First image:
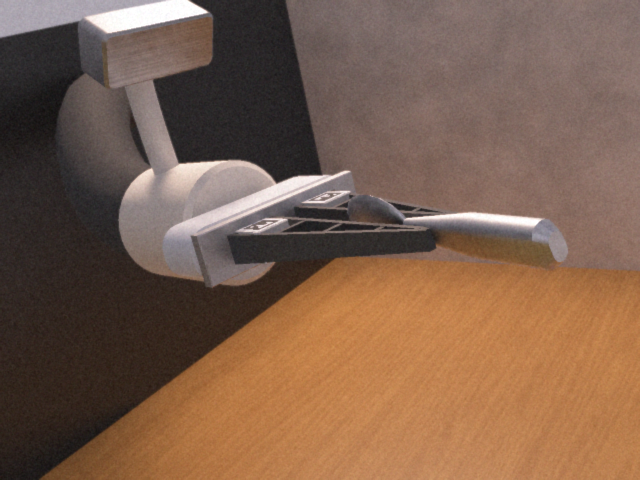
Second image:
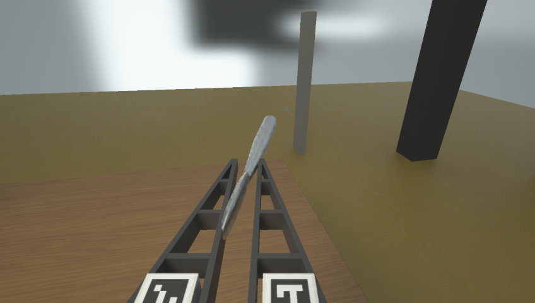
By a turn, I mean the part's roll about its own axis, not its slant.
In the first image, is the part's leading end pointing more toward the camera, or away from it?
toward
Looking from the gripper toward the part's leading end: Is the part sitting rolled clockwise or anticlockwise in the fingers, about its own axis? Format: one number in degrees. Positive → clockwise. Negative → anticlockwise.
+15
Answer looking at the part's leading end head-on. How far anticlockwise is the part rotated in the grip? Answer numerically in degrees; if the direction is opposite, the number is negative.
+15
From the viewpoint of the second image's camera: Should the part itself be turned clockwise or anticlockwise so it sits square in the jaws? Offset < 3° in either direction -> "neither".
anticlockwise
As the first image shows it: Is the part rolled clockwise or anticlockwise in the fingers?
anticlockwise
